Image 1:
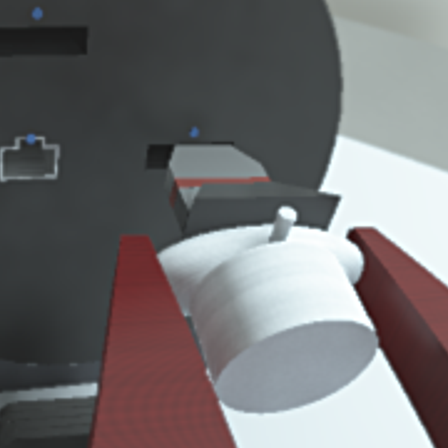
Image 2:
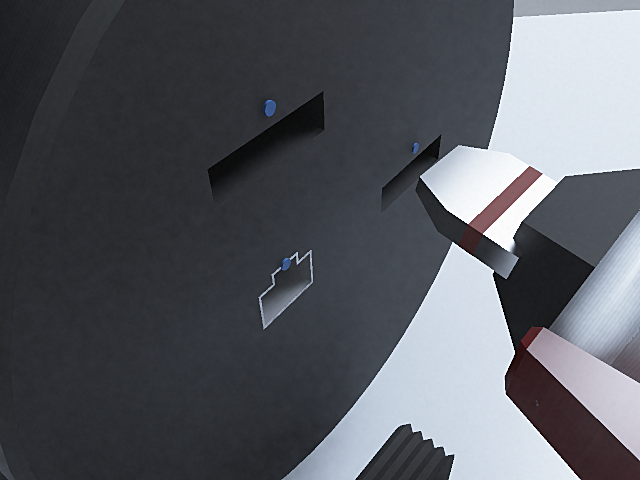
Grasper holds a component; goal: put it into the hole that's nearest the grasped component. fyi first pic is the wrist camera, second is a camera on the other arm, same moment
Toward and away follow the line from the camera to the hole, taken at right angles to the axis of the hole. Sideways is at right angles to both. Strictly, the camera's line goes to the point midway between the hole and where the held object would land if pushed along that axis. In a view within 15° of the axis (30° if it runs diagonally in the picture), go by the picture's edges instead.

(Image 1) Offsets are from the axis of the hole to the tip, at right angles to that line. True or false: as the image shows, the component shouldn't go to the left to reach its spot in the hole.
False

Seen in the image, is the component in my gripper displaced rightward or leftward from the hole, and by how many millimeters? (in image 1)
Rightward, 2.6 mm

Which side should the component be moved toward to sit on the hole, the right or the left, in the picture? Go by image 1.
left

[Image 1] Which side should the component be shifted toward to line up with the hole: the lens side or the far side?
the far side

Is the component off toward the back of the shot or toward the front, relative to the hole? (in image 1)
Toward the front

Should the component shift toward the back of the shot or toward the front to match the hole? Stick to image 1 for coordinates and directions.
Toward the back

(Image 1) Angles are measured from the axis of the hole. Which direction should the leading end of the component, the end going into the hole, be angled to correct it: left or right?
left

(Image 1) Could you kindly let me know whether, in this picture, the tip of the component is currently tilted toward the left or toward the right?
The tip is tilted toward the right.

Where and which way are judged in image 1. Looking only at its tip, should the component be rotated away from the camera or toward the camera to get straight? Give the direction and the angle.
Away from the camera, 4.5°

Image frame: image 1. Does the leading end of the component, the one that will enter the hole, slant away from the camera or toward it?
toward
